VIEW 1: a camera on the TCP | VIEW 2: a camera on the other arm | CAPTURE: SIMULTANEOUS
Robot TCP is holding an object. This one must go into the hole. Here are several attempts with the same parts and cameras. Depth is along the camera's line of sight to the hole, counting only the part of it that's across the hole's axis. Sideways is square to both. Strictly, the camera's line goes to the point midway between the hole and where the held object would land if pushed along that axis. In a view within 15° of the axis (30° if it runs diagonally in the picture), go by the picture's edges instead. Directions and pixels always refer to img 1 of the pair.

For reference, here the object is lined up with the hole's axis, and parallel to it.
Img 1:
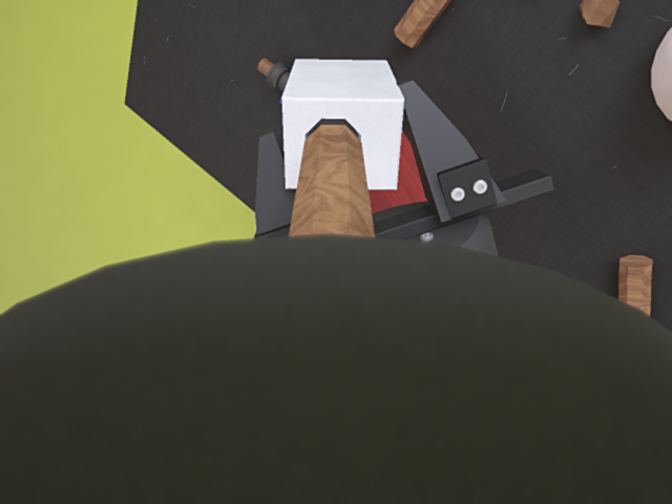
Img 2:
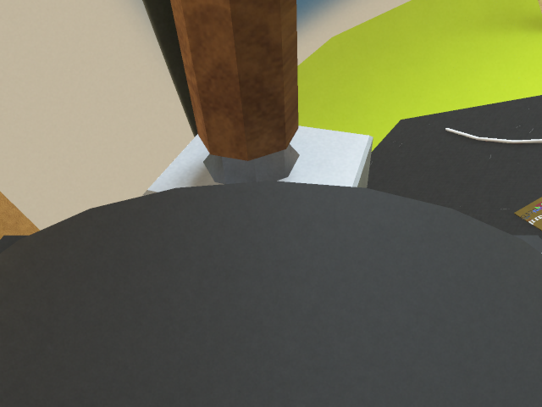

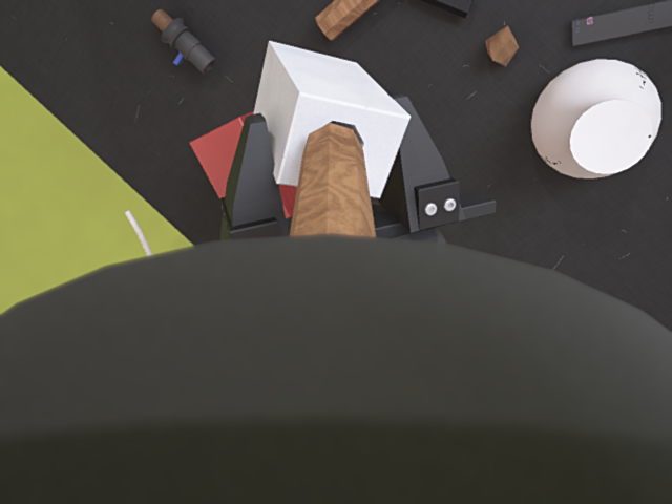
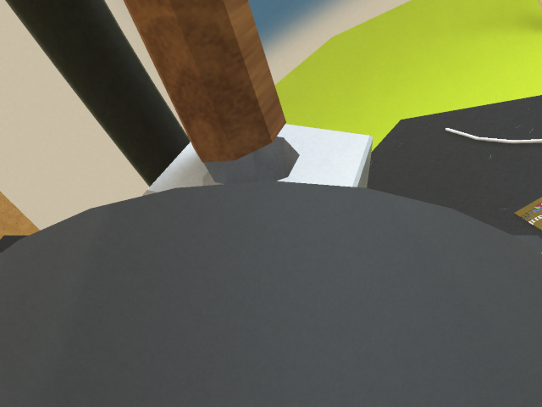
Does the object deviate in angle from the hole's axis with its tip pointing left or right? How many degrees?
Right, 10°
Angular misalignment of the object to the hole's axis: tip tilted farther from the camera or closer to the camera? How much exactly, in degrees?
Farther, 12°
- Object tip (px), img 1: (332, 153)
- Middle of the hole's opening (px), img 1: (335, 149)

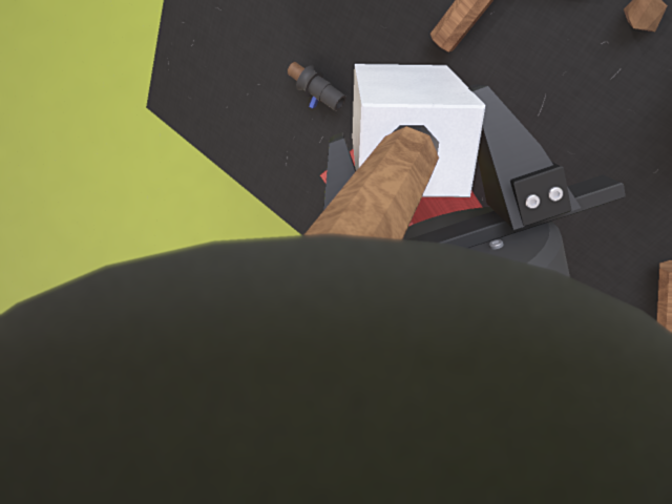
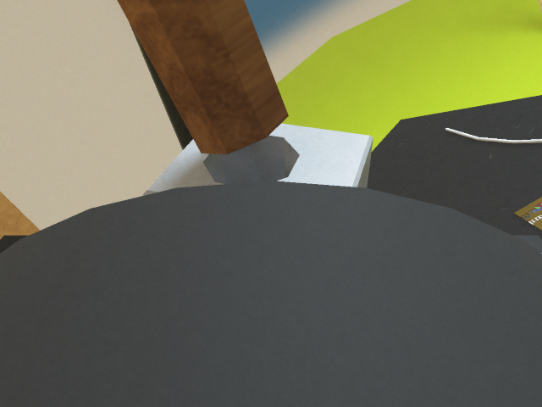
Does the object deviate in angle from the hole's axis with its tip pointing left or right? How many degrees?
Right, 18°
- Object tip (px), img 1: (407, 157)
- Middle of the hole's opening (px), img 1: (409, 153)

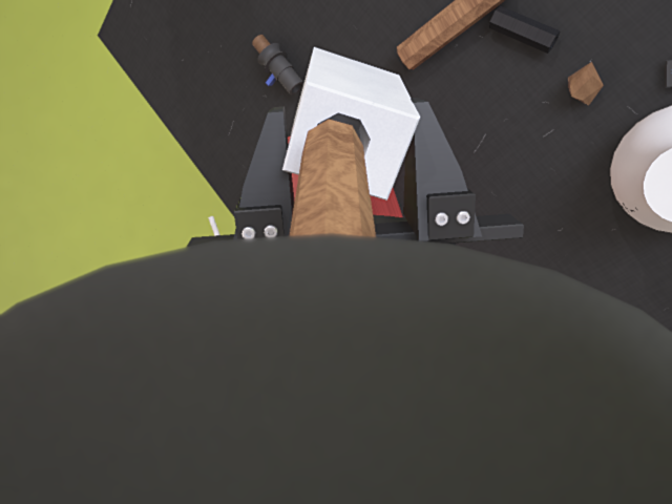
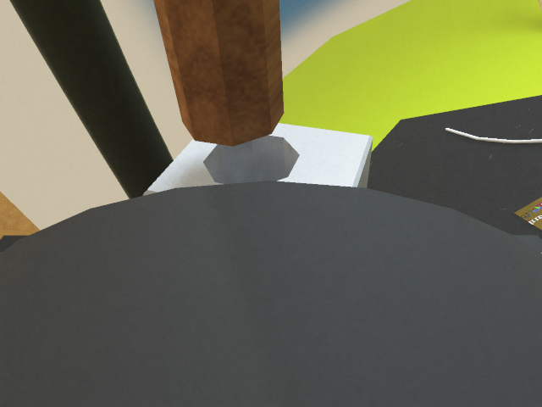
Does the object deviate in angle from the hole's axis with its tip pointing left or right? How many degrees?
0°
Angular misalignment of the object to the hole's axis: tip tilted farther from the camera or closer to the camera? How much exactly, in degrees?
Closer, 1°
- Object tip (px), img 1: (332, 149)
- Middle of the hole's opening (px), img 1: (340, 142)
